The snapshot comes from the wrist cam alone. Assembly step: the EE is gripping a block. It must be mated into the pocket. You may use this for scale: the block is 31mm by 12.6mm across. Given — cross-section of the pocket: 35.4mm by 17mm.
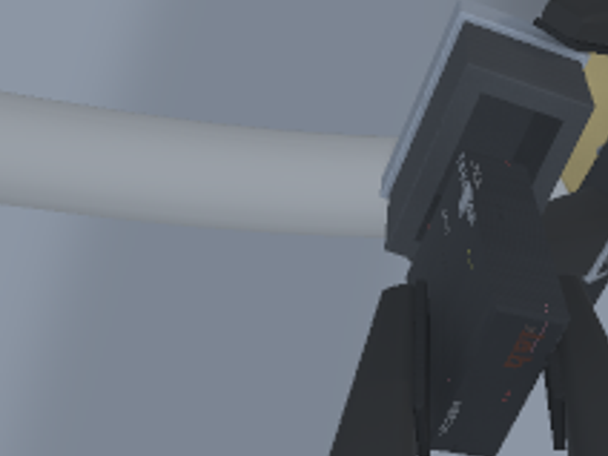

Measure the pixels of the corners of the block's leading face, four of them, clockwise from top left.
[465, 151], [520, 165], [463, 283], [410, 271]
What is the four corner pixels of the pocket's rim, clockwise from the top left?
[481, 92], [563, 120], [493, 265], [413, 240]
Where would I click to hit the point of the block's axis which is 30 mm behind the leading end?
[486, 340]
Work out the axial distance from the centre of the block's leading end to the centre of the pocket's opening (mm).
5.2 mm
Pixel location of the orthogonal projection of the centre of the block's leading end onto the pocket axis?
[488, 197]
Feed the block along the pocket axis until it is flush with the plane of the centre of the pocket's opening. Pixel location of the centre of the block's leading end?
[463, 203]
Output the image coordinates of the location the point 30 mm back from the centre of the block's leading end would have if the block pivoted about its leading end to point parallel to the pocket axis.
[469, 329]
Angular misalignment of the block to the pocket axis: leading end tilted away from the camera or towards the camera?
towards
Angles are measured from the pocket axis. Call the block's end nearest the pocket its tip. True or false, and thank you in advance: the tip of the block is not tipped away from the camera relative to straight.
True
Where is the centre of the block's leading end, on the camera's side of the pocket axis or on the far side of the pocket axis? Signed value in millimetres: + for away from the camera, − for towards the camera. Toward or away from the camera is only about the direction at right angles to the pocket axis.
4.6
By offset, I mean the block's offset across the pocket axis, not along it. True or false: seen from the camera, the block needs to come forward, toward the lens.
True
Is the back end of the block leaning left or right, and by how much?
Right, 5°
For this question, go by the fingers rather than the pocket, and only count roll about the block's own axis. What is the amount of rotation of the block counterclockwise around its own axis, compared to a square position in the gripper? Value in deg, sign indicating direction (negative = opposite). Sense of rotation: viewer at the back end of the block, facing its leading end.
-25
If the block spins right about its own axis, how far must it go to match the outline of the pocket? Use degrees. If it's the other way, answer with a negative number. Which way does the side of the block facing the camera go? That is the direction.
1
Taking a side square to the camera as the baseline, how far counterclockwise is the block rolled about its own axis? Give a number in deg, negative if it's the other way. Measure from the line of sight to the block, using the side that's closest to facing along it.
-29
